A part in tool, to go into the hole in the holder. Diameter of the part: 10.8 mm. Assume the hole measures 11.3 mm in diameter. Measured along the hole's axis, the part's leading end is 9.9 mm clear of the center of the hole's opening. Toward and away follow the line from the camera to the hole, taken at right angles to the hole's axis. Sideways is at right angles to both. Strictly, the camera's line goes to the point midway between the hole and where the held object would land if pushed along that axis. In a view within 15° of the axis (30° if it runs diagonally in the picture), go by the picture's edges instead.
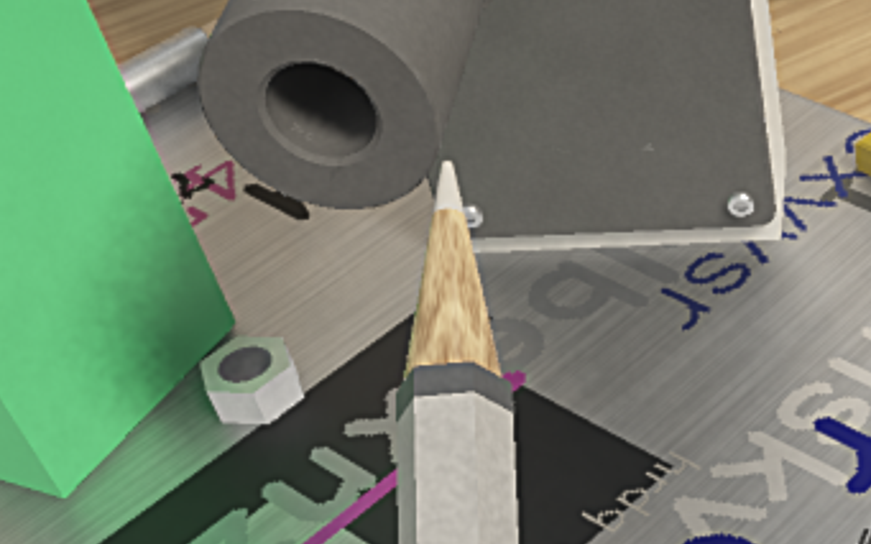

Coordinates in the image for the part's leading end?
(447, 164)
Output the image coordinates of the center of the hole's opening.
(319, 114)
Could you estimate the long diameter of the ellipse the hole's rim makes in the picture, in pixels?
118 px
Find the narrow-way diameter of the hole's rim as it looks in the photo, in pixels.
86 px
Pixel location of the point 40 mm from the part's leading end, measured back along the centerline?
(458, 529)
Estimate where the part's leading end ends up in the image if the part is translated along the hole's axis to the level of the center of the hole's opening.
(463, 108)
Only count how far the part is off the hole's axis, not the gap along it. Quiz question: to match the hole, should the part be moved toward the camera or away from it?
Away from it
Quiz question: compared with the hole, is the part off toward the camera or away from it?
Toward it
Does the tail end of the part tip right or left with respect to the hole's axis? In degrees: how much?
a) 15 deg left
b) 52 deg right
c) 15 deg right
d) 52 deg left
c
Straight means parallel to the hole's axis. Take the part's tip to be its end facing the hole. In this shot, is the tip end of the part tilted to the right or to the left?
It's tilted to the left.
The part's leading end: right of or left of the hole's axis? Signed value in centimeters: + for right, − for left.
1.30
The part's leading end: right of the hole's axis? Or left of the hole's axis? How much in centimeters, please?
Right, 1.30 cm
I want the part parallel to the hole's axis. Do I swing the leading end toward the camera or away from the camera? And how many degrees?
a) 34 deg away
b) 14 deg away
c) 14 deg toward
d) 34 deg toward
b
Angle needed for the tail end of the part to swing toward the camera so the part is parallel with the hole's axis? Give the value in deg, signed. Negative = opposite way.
14
